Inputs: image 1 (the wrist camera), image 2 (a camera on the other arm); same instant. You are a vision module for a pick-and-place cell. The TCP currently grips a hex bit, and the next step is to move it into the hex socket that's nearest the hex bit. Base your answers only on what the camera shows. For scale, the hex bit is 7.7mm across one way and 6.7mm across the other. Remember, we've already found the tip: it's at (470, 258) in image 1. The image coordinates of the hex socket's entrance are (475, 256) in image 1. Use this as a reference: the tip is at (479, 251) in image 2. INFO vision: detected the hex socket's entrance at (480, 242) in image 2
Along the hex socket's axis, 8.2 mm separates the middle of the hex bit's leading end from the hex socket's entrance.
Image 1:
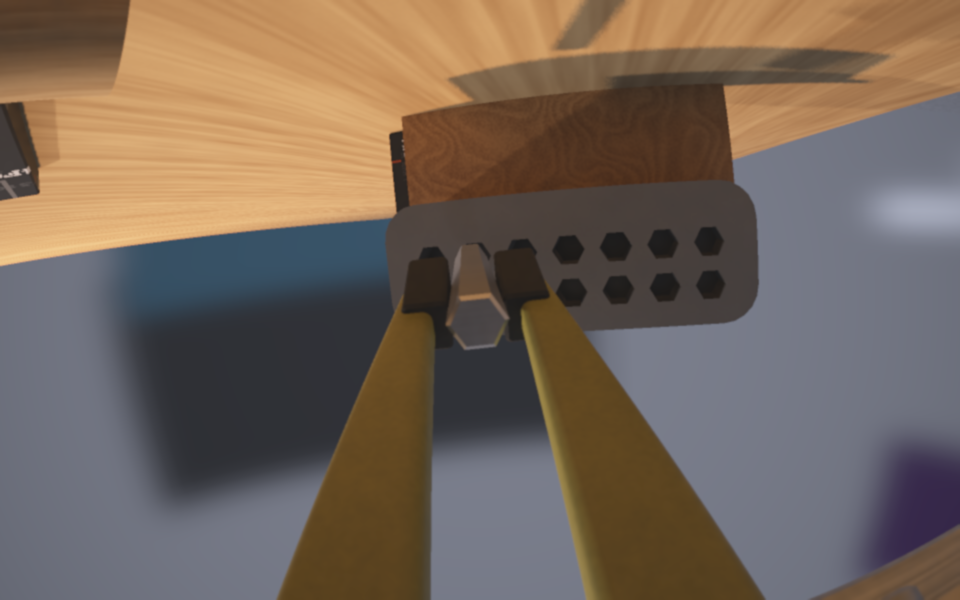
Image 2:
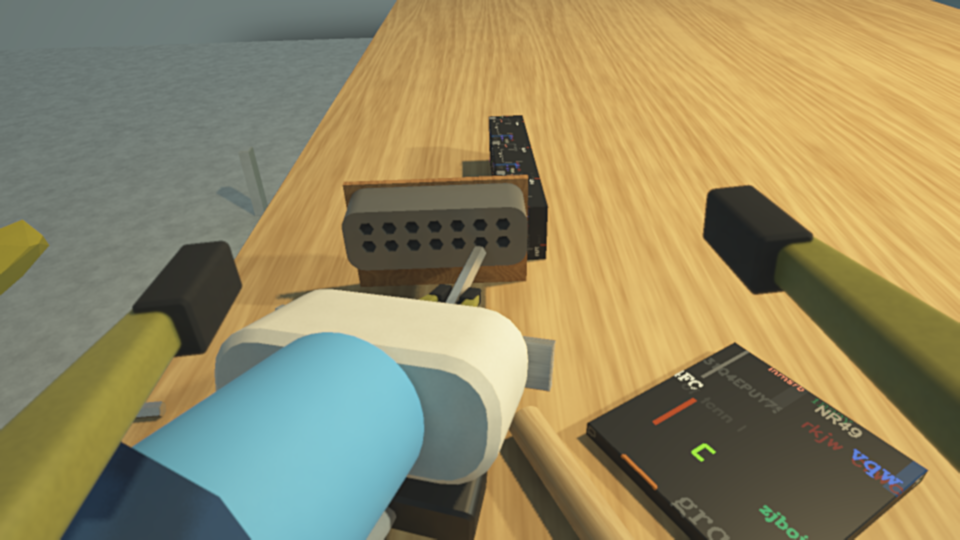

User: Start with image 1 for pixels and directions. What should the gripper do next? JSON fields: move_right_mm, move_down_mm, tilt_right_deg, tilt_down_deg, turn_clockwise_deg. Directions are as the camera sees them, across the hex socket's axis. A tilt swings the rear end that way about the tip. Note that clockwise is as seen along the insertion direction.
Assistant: {"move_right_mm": -0.9, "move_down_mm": 0.5, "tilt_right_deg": -15, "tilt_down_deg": -1, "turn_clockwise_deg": 0}
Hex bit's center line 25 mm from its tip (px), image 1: (472, 273)
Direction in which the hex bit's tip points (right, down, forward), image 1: [-0.03, -0.20, 0.98]
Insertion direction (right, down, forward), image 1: [0.23, -0.18, 0.96]
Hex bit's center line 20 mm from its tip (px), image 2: (469, 271)
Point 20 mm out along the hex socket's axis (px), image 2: (481, 263)
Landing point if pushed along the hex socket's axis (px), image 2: (479, 243)
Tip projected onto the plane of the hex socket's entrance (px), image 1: (478, 254)
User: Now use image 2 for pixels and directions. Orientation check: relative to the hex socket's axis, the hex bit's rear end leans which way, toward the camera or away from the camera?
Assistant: Toward
